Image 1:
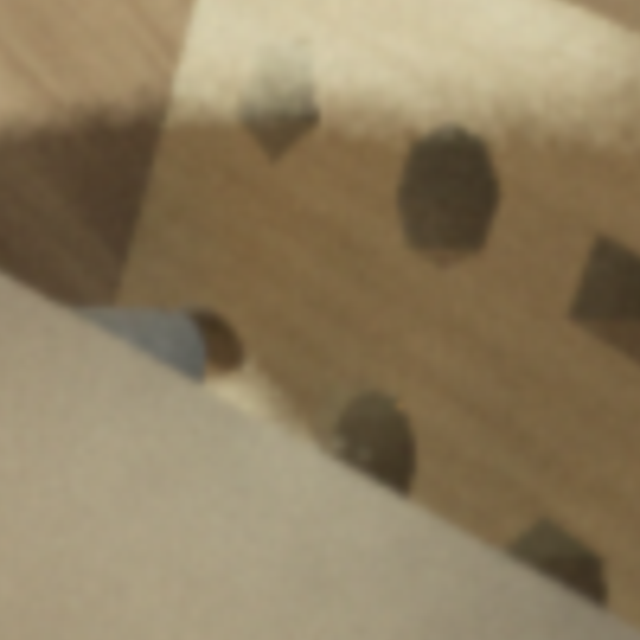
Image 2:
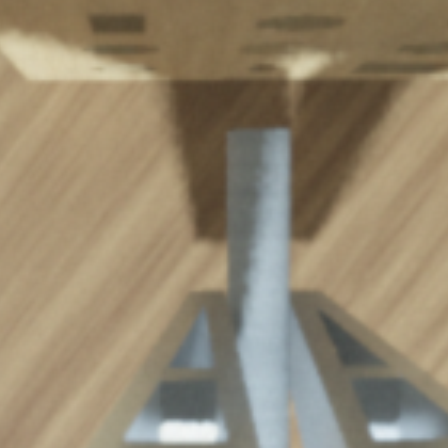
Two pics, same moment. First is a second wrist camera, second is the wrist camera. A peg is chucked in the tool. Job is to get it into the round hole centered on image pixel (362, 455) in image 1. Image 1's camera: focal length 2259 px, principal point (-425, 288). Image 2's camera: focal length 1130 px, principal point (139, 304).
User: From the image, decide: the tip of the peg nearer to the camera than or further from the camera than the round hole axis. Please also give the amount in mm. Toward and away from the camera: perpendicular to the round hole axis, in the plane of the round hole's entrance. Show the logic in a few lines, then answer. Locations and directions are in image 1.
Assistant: Image 1: leading end at (171, 366), round hole at (362, 455)
Image 2: leading end at (258, 131), round hole at (279, 49)
Let g be the gap along the axis, d the offset away from image 1's camera, and s the offset downward in image 1
s ≈ -5.7 mm
In image 1 it looks 11.9 mm out along the axis: 0.78 g + 0.63 d + 0.01 s = 11.9
In image 2 it looks 9.9 mm out along the axis: 0.99 g + 0.13 d - 0.05 s = 9.9
Solving: g = 8.6 mm, d = 8.3 mm
Final answer: Further, 8.3 mm

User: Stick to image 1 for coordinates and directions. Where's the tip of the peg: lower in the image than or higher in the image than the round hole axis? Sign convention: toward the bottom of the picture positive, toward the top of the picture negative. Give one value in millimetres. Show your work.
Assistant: Leading end at (171, 366), round hole at (362, 455)
Gap along the axis ≈ 8.6 mm
Pushed straight in, it lands at (279, 368)
Its miss has a component of 86.8 px toward the top of the picture
Scale that way ≈ 15.14 px/mm
Offset = 86.8 / 15.14 = 5.7 mm
Final answer: -5.7

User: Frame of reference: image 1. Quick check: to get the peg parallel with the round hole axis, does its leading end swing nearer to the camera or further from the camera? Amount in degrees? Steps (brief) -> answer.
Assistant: Leading end at (171, 366)
10 mm back along its center line: (40, 366)
If it were straight, that would be at (40, 365)
The difference has a component of 0.2 px further from the camera
At about 8.15 px/mm, that's 0.2 / 8.15 = 0.0 mm
Its back end leans asin(0.0 / 10) = 0° that way
Final answer: 0 degrees
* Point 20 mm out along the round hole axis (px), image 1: (93, 456)
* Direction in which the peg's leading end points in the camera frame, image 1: [0.94, 0.01, 0.33]
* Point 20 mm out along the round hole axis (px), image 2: (277, 224)
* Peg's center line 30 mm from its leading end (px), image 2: (258, 372)
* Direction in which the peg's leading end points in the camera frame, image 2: [-0.01, -1.00, -0.08]
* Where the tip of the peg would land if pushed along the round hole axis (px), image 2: (258, 60)

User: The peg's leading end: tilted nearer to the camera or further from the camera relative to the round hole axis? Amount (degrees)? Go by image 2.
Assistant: 0 degrees
